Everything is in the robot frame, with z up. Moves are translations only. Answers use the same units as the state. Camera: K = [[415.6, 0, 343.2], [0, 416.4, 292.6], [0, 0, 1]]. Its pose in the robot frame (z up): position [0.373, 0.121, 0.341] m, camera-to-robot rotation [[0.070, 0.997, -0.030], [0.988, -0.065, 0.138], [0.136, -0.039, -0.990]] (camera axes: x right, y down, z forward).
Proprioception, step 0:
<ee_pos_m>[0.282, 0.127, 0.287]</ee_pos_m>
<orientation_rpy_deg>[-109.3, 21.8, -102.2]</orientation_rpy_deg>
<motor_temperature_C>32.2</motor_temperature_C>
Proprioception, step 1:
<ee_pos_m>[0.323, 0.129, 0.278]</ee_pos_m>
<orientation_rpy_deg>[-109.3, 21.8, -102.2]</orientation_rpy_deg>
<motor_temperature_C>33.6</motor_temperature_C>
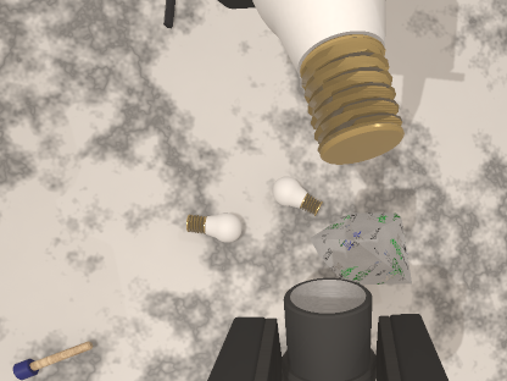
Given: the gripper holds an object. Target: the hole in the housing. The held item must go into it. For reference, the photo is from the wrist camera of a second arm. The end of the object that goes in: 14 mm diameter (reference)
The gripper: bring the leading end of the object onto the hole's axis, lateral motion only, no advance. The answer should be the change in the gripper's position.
[-0.004, -0.005, -0.007]
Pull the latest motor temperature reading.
33.6 C
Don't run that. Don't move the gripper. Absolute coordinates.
[0.323, 0.129, 0.278]
